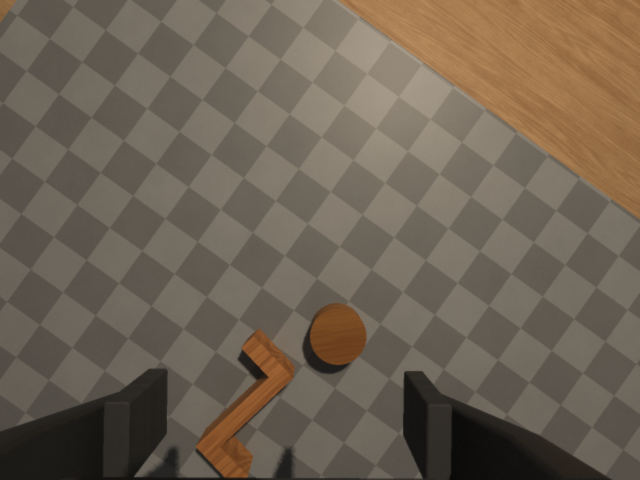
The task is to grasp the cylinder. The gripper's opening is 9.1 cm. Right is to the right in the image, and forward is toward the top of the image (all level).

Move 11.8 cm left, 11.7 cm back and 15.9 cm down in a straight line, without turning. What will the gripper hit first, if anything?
Nothing
